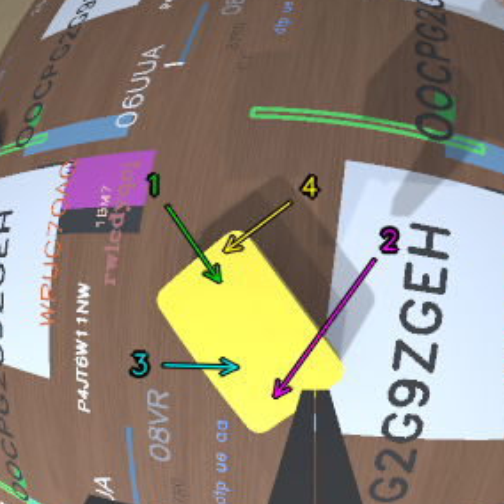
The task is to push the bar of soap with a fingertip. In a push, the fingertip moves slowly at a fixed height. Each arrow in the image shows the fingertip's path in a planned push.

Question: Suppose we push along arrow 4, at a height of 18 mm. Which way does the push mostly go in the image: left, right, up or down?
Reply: left

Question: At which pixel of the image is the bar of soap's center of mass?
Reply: (250, 331)

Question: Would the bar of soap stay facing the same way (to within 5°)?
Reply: No.
